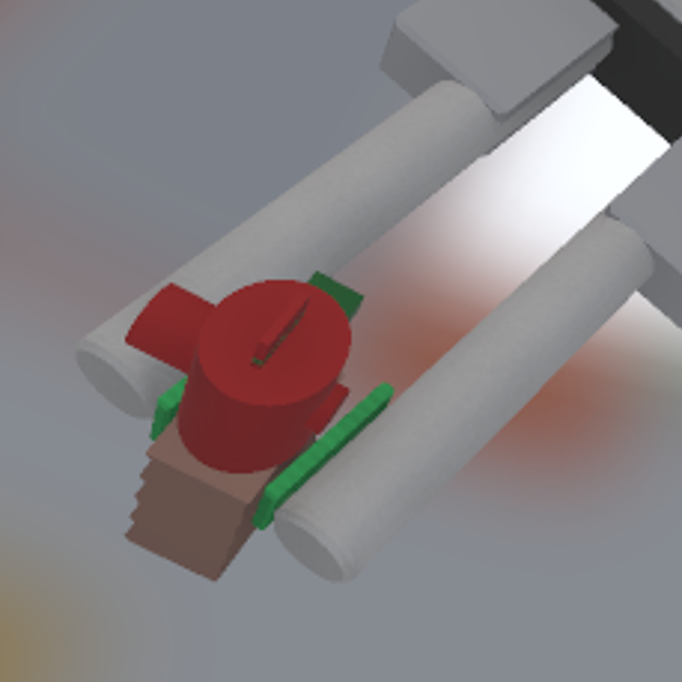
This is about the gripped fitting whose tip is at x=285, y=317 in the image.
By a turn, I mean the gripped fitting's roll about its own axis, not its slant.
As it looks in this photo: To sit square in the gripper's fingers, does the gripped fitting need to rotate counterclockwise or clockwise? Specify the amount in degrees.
Clockwise, 12°
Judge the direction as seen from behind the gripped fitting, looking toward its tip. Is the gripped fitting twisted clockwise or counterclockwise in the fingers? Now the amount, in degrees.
Clockwise, 12°
